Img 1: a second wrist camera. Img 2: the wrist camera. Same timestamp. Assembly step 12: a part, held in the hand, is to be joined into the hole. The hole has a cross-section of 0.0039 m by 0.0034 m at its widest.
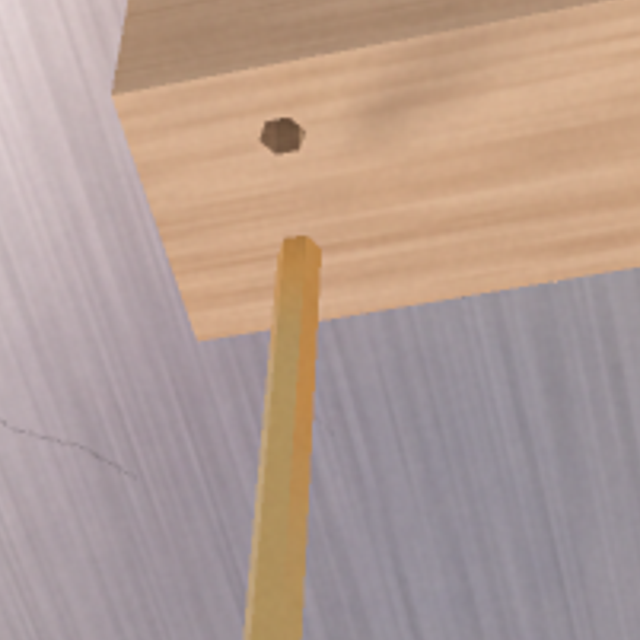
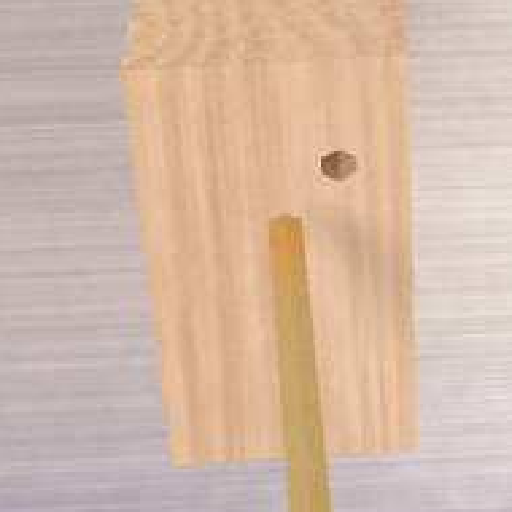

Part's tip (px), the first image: (299, 250)
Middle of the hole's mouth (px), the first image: (282, 136)
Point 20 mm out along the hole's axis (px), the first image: (278, 328)
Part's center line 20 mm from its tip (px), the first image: (285, 458)
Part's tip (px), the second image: (285, 226)
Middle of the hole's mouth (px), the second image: (338, 165)
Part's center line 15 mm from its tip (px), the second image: (296, 359)
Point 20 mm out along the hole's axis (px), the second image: (345, 334)
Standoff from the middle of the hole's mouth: 7 mm
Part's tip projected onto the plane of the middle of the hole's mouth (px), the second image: (285, 170)
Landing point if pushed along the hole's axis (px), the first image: (300, 185)
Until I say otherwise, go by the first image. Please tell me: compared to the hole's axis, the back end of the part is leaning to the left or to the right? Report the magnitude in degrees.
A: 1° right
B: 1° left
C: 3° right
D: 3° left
D
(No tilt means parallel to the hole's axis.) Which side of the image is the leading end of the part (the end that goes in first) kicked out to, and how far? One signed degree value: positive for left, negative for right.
-3°
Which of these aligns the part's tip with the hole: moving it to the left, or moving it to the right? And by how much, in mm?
1 mm left
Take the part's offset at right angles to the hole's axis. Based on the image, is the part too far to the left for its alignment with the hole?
No
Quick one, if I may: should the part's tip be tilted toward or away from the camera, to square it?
Toward
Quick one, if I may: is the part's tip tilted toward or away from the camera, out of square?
Away
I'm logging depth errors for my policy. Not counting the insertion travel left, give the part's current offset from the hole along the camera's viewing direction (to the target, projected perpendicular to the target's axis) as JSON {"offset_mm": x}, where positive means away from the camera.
{"offset_mm": 5}
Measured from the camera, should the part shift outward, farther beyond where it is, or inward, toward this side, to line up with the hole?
Inward
